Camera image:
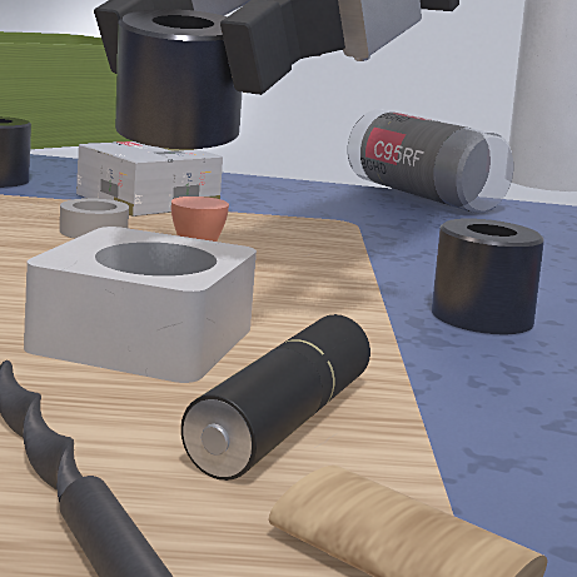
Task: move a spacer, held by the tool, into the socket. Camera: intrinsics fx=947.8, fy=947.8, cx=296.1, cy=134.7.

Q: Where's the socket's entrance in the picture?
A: (156, 258)

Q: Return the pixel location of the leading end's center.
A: (177, 128)

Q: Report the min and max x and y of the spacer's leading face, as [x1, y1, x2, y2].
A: [115, 109, 239, 149]

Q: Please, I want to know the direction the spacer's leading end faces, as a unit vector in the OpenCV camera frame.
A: [-0.09, 0.94, 0.32]

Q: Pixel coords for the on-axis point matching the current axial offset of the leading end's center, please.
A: (164, 126)

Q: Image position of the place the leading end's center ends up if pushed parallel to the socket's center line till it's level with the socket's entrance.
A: (169, 261)

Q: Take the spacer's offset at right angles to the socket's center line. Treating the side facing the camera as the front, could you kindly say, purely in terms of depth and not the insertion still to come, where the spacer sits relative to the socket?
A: In front of it

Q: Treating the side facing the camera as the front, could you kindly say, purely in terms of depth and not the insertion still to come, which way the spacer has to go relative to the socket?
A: Toward the back

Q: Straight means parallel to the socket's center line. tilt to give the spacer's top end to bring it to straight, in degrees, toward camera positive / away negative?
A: -10.5°

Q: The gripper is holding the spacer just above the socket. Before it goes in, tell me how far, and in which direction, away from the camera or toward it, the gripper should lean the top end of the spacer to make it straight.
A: 10.5 degrees, away from the camera

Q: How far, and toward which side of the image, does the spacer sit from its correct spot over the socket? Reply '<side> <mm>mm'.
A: right 3.7mm

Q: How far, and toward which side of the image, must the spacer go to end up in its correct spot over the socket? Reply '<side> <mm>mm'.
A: left 3.7mm

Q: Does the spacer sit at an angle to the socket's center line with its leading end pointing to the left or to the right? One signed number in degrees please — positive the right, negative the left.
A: 0.7

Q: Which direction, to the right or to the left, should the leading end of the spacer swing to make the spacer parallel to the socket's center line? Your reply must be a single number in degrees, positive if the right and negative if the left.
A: -0.7

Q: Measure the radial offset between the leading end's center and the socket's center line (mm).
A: 4.7
